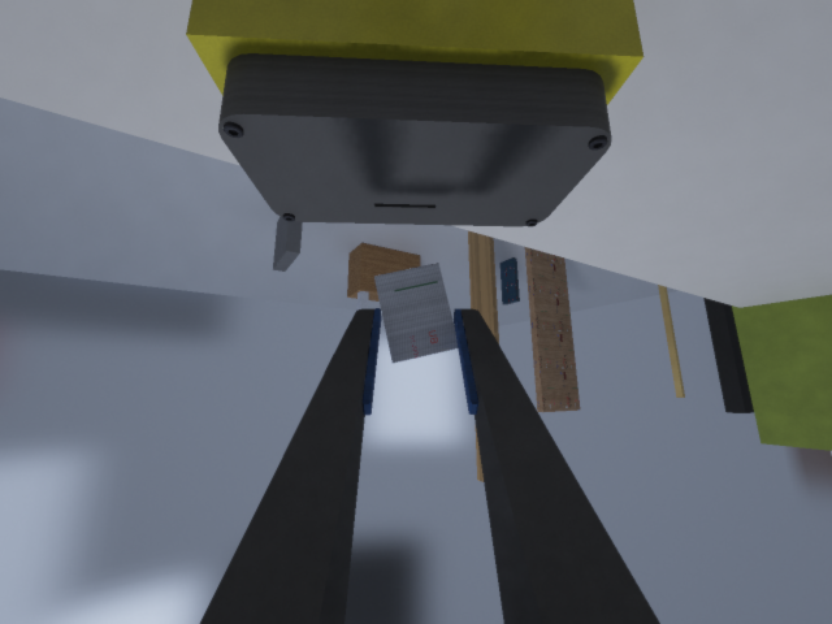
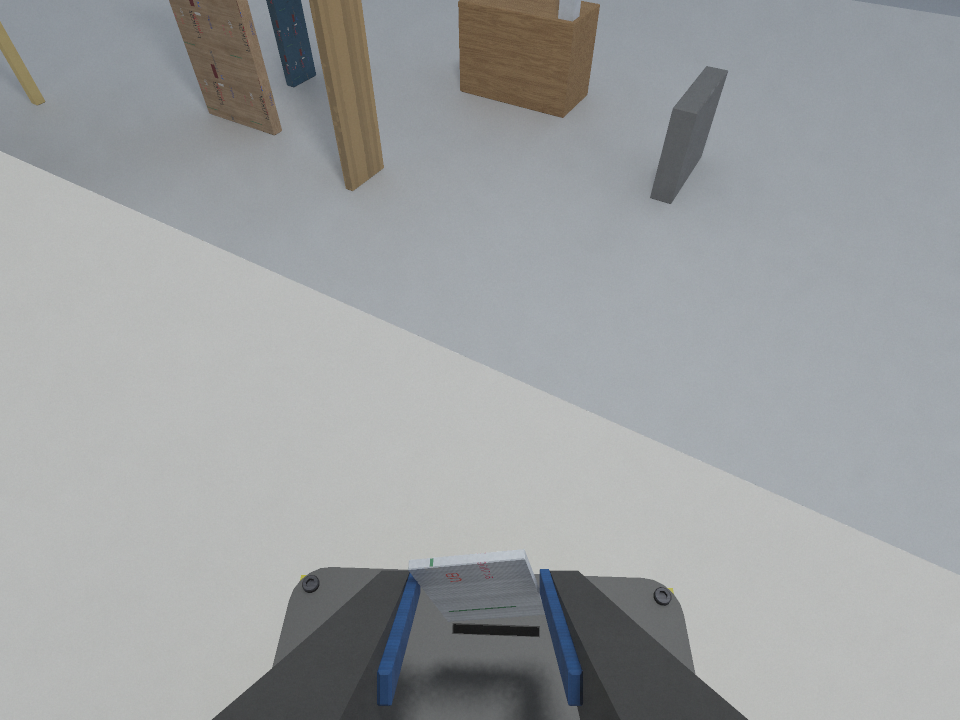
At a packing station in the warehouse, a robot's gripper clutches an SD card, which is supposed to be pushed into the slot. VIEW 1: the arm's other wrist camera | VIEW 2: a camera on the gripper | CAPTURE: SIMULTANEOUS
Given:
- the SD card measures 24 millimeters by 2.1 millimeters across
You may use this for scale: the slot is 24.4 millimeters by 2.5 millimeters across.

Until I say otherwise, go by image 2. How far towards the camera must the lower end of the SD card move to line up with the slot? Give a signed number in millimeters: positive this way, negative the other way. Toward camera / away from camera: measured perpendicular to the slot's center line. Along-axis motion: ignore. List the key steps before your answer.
Image 2: leading end at (496, 614), slot at (495, 630)
Image 1: leading end at (406, 270), slot at (405, 206)
Let g be the gap along the axis, d the offset away from image 2's camera, and s the offset to the right in image 2
s ≈ -0.1 mm
In image 2 it looks 3.5 mm out along the axis: 0.28 g + 0.96 d = 3.5
In image 1 it looks 22.6 mm out along the axis: 0.88 g + 0.47 d - 0.04 s = 22.6
Solving: g = 28.1 mm, d = -4.6 mm
So: -4.6
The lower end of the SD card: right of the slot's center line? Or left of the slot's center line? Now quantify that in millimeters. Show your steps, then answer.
Leading end at (496, 614), slot at (495, 630)
Gap along the axis ≈ 28.2 mm
Pushed straight in, it lands at (494, 647)
Its miss has a component of 0.3 px left
Scale that way ≈ 3.58 px/mm
Offset = 0.3 / 3.58 = 0.1 mm
So: left, 0.1 mm
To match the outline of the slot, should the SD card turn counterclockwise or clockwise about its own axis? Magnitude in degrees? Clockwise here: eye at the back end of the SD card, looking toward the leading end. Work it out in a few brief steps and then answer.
Across its leading end, its midline runs from (448, 617) to (546, 610)
Matched to the slot, that would run from (448, 616) to (546, 612)
So it's rolled about 2° counterclockwise
So: clockwise, 2 degrees
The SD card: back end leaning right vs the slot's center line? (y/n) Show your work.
Leading end at (496, 614)
30 mm back along its center line: (467, 563)
If it were straight, that would be at (500, 564)
The difference has a component of 32.7 px left
At about 4.95 px/mm, that's 32.7 / 4.95 = 6.6 mm
Its back end leans asin(6.6 / 30) = 13° that way, so its leading end points right
So: no
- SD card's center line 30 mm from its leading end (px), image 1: (424, 350)
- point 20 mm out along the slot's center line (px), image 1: (405, 253)
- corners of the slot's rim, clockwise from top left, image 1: (374, 203), (436, 205), (435, 208), (374, 206)
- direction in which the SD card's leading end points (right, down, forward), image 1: [-0.22, -0.95, 0.20]
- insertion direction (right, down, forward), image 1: [0.00, -0.97, 0.23]
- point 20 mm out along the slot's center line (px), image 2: (497, 605)
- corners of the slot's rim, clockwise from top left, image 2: (453, 623), (538, 627), (539, 636), (452, 633)
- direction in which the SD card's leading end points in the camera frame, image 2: [0.22, 0.66, 0.72]
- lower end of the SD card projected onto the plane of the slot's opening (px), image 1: (406, 200)
